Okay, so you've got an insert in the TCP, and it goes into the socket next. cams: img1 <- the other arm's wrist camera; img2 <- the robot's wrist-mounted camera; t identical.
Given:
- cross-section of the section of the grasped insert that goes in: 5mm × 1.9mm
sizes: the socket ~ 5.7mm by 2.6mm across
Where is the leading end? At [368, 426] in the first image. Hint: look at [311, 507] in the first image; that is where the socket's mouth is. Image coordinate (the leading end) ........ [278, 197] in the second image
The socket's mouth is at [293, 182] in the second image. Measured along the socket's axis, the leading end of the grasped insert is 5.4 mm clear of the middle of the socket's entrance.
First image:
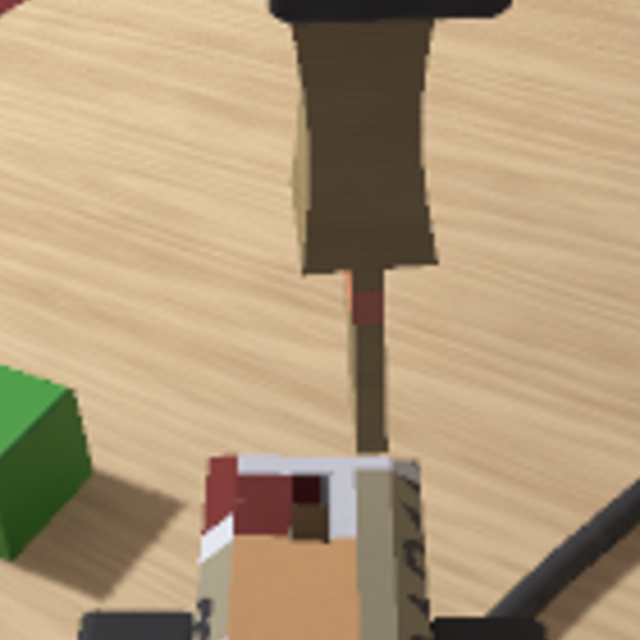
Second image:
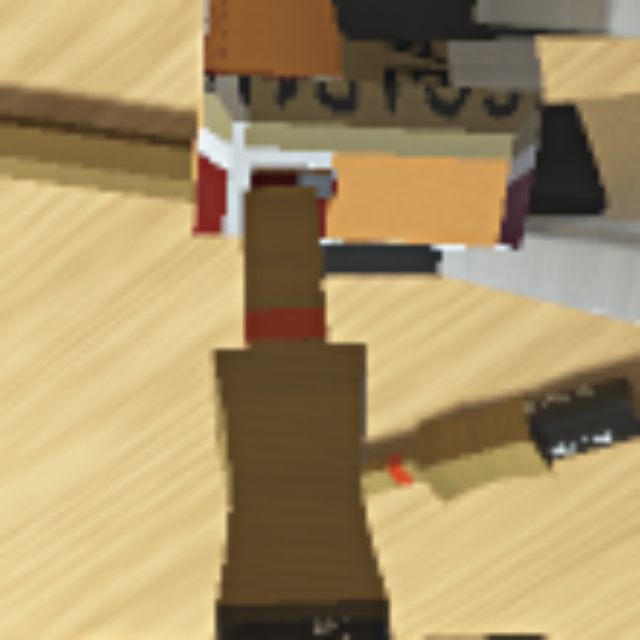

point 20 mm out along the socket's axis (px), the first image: [313, 248]
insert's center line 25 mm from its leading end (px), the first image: [357, 94]
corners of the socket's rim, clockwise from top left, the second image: [253, 166], [336, 170], [333, 198], [251, 194]
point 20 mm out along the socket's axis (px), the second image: [298, 409]
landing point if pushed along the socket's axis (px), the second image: [278, 141]
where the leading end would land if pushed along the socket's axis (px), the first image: [366, 493]
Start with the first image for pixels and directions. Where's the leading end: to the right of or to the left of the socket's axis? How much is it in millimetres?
right, 4 mm
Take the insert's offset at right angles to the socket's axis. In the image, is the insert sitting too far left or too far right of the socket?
Right
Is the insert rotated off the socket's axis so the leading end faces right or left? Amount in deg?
right, 2 degrees
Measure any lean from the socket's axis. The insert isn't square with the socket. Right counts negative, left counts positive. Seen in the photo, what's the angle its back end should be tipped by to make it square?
-2°
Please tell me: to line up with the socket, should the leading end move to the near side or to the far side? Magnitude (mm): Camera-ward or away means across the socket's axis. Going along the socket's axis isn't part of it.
near side, 1 mm
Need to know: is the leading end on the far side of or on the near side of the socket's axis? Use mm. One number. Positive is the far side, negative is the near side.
1
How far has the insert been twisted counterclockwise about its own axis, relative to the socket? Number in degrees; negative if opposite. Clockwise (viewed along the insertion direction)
5
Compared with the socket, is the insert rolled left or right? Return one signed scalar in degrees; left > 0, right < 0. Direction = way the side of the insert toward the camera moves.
-5
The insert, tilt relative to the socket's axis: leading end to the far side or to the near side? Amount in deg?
far side, 2 degrees
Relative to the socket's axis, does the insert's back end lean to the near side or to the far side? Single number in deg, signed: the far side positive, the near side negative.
-2
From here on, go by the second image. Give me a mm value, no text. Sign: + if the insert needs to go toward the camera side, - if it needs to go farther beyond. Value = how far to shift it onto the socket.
-4
